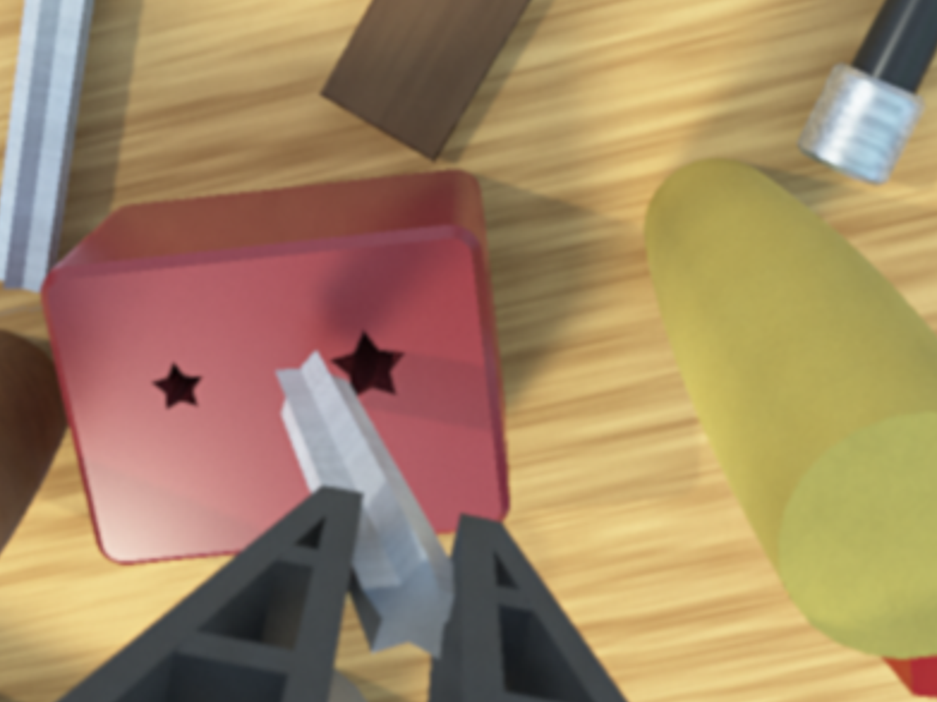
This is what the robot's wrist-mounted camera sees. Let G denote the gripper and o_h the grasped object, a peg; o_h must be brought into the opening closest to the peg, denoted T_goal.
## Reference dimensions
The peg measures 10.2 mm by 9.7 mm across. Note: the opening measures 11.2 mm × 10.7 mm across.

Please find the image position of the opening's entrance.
[369, 367]
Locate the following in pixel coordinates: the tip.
[309, 386]
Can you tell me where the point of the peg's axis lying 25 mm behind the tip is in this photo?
[335, 441]
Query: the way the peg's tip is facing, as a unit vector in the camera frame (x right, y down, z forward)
[-0.23, -0.26, 0.94]
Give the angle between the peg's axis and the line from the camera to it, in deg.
17
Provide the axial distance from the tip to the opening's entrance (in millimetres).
10.0
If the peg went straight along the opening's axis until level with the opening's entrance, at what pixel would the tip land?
[317, 362]
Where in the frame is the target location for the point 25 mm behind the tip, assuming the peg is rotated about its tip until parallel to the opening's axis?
[286, 459]
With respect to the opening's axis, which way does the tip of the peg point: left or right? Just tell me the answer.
left
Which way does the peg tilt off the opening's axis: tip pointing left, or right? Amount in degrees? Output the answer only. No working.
12° left
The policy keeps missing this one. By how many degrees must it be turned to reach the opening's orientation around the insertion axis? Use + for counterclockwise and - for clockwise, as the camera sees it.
19°
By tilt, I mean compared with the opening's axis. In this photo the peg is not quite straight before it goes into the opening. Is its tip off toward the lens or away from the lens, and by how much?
Away from the lens, 8°
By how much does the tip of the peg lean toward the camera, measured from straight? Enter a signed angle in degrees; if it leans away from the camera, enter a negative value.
-8°
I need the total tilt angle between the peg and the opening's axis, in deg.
15
